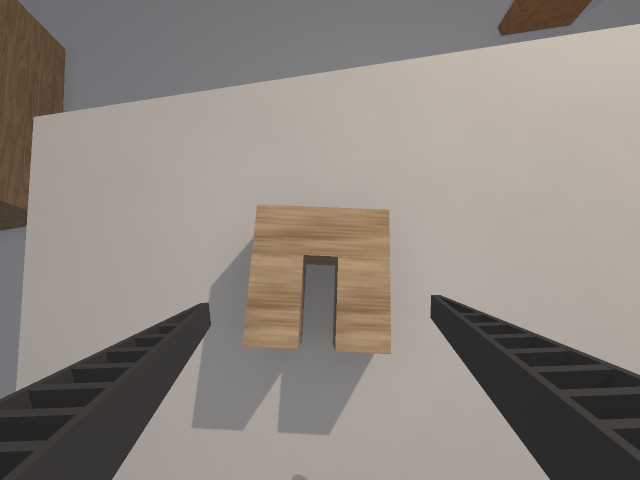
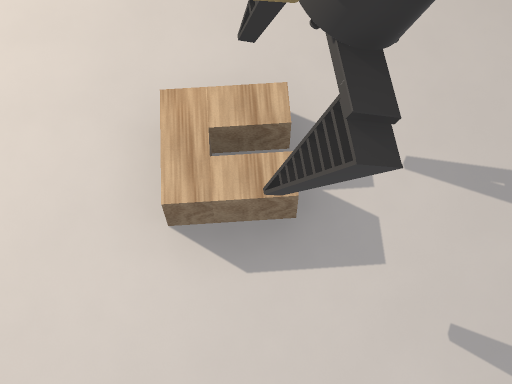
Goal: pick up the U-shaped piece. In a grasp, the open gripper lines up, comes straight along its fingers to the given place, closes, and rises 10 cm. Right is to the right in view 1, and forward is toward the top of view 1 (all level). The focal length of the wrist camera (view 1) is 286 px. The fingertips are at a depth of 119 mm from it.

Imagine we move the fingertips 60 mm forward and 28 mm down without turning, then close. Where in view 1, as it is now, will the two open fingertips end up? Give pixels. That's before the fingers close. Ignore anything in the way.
[238, 202] and [402, 196]

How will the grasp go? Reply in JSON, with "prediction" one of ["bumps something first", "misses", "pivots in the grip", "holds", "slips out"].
{"prediction": "slips out"}
